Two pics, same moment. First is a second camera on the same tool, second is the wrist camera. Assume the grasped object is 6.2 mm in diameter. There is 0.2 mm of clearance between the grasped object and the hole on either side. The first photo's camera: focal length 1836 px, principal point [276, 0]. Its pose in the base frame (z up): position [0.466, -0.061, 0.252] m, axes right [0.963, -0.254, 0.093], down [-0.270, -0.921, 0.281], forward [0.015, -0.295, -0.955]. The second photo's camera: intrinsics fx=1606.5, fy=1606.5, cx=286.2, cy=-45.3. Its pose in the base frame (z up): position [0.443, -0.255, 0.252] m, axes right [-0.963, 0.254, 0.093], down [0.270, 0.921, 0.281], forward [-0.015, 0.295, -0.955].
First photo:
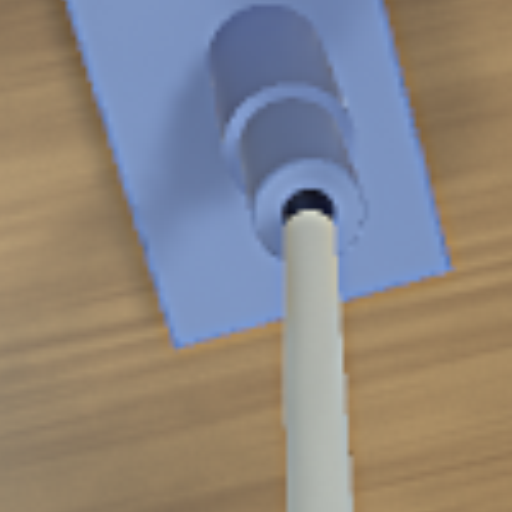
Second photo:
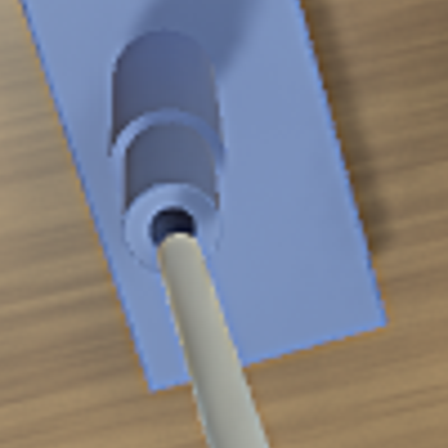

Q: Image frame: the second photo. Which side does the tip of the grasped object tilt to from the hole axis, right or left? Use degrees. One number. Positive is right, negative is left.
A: -5

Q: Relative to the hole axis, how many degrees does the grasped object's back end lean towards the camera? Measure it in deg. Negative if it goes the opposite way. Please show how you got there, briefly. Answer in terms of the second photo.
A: If it were straight, the grasped object would be seen about 27° from end-on
It's seen about 24° from end-on
Its back end leans 27 - 24 = 3° closer to the camera, so its tip points farther from the camera
So: 3

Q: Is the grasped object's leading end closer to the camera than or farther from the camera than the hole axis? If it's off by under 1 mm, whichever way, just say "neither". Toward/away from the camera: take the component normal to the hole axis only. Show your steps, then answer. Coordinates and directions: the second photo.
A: The second photo: tip at [178, 254], hole at [172, 229]
The first photo: tip at [309, 233], hole at [309, 213]
Let g be the gap along the axis, d the offset away from the second photo's camera, and s the offset to the right in the second photo
s ≈ 0.7 mm
In the second photo it looks 3.4 mm out along the axis: 0.44 g + 0.9 d = 3.4
In the first photo it looks 2.2 mm out along the axis: 0.4 g - 0.89 d - 0.2 s = 2.2
Solving: g = 6.8 mm, d = 0.4 mm
So: neither
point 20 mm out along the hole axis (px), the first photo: [328, 282]
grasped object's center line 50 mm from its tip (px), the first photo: [318, 474]
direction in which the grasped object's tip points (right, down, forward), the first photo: [0.00, -0.34, 0.94]
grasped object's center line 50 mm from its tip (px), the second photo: [233, 432]
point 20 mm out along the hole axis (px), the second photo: [176, 297]
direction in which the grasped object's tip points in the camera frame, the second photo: [-0.19, -0.21, 0.96]
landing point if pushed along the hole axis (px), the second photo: [177, 232]
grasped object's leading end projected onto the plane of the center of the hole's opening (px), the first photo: [303, 210]
